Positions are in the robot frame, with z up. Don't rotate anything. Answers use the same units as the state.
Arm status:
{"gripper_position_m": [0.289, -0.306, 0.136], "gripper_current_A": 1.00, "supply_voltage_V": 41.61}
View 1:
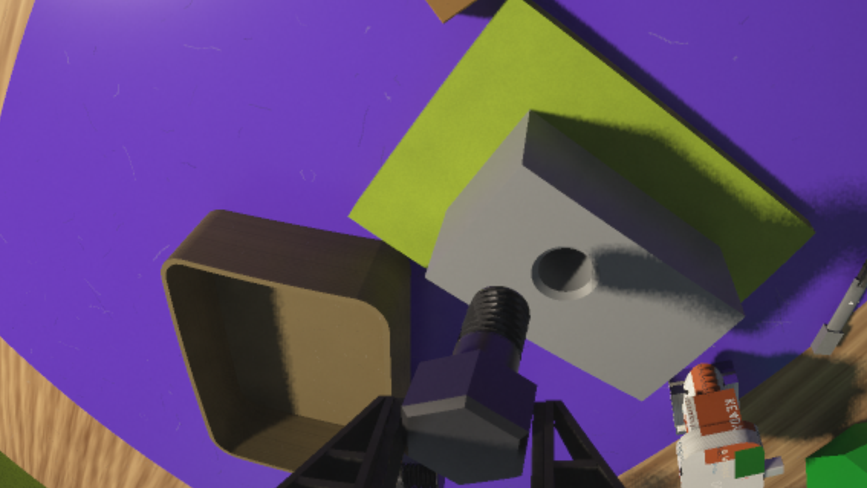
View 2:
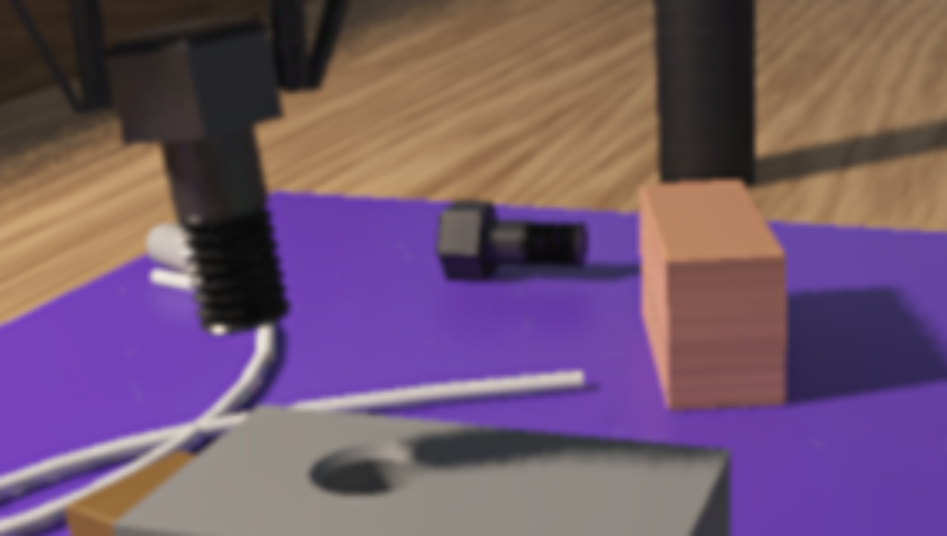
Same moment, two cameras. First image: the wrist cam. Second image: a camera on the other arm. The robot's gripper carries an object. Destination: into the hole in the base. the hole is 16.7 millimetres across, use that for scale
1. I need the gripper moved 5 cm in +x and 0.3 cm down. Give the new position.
[0.339, -0.306, 0.133]
